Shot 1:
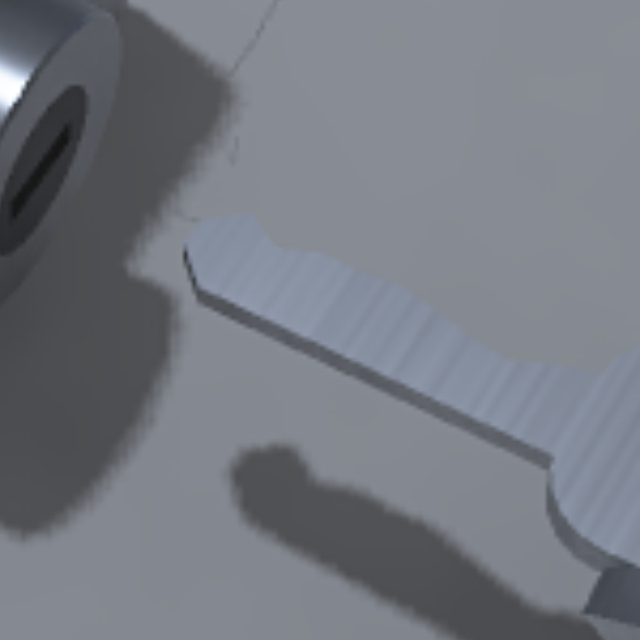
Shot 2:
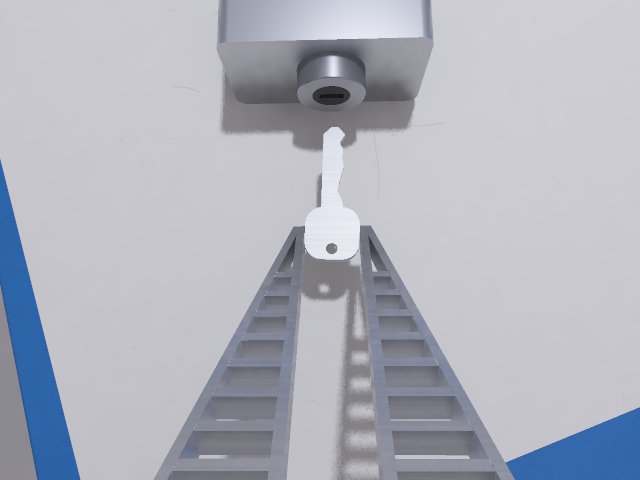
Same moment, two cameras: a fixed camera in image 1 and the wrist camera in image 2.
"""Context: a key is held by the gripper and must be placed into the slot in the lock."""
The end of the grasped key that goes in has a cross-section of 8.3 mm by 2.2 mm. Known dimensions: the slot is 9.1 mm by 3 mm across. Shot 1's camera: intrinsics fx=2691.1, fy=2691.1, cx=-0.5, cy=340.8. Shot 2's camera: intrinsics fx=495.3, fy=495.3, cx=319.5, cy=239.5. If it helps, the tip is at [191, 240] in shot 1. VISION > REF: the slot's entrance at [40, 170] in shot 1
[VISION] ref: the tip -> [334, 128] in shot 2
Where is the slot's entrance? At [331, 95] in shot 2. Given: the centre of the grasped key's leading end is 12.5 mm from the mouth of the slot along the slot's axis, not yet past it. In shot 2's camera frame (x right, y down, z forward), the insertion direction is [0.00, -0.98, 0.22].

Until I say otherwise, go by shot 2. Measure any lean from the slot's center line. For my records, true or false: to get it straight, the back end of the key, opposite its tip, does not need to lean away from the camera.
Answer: False
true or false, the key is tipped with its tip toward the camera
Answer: false
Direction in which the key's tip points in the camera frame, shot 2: [0.03, -0.96, 0.29]
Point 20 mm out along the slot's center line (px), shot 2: [331, 145]
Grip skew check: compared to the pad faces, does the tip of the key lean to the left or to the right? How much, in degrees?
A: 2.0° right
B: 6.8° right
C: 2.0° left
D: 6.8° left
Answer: A
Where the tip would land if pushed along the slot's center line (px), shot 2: [334, 97]
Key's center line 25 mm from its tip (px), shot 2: [333, 190]
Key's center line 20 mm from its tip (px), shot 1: [429, 351]
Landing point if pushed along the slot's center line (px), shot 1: [48, 170]
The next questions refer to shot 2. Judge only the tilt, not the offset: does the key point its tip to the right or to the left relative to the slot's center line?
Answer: Right
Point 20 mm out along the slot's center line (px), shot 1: [274, 283]
